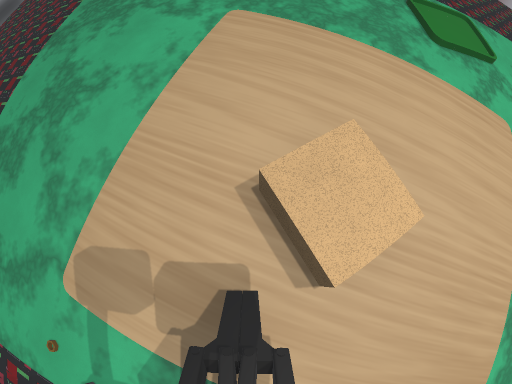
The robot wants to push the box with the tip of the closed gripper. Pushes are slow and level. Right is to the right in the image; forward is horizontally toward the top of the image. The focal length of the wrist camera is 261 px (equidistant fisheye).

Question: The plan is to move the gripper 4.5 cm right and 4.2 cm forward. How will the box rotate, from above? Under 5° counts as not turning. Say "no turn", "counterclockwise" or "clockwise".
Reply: no turn

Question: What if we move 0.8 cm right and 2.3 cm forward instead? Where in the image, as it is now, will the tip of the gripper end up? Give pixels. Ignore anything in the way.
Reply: (255, 262)

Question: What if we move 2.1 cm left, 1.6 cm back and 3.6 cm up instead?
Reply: (195, 331)
